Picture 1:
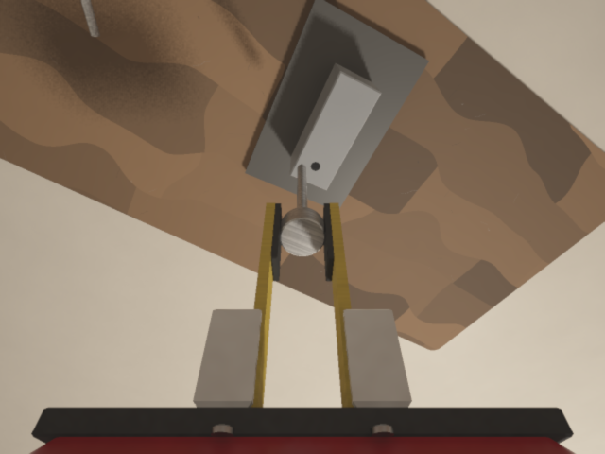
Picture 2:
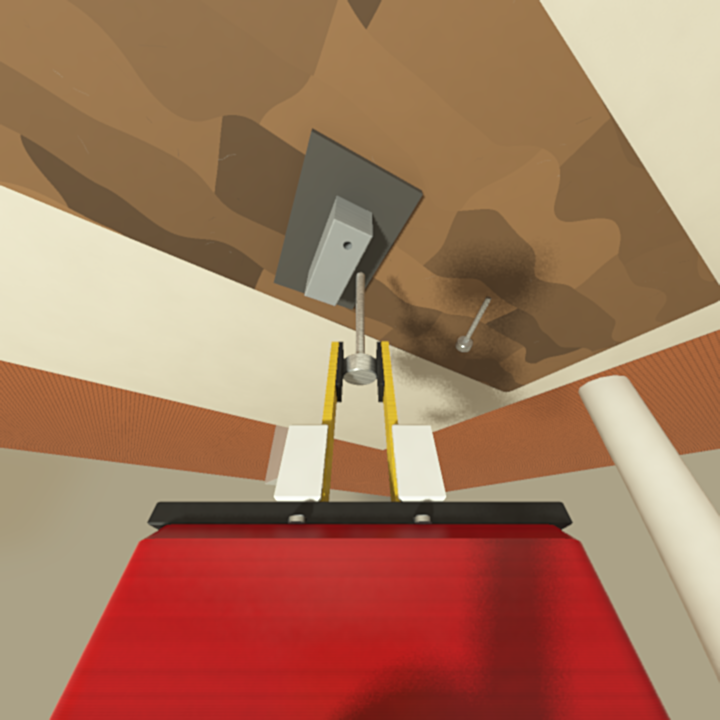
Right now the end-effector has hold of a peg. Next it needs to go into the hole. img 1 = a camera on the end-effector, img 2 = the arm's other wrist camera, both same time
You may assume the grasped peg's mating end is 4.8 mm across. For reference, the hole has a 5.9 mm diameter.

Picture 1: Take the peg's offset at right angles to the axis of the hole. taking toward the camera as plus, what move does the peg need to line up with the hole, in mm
-8.0 mm
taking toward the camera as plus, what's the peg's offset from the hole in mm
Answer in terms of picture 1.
+8.0 mm
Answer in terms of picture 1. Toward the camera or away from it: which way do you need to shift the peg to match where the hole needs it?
Away
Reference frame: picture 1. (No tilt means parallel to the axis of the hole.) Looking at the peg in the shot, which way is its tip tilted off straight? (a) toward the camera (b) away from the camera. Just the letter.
b
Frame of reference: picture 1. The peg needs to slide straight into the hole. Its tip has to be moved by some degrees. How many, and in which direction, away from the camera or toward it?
3 degrees, toward the camera.
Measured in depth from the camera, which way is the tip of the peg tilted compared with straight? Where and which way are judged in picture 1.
Away from the camera
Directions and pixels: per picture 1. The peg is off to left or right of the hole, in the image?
Left
